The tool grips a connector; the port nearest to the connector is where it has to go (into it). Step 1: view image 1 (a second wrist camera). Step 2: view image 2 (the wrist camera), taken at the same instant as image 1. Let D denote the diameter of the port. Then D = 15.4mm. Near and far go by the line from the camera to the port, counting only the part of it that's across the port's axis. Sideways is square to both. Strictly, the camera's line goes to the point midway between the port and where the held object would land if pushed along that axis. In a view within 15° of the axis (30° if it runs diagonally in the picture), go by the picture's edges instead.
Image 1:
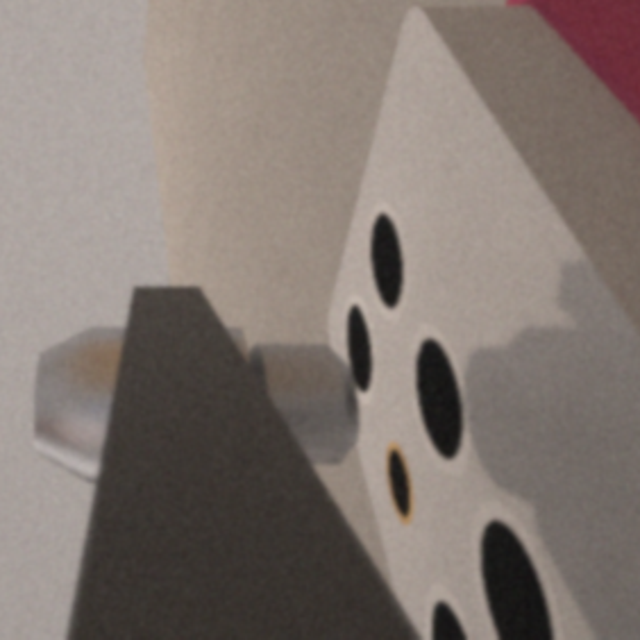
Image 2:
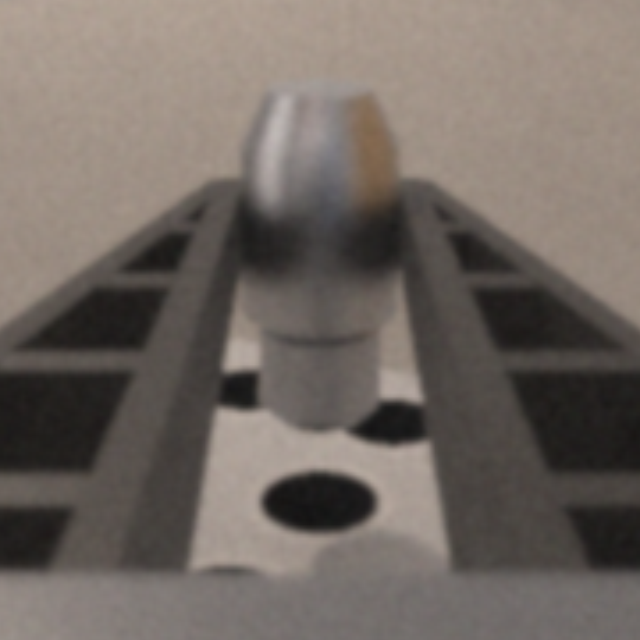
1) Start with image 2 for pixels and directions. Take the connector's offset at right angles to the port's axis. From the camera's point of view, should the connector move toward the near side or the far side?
Toward the far side.
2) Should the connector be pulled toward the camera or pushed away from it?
pushed
